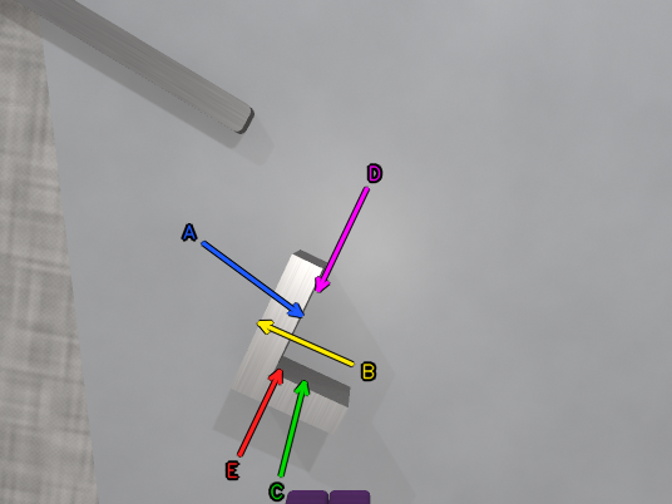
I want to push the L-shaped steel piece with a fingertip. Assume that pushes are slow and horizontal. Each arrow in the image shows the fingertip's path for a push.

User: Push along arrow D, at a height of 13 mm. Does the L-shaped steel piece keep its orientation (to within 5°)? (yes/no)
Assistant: yes
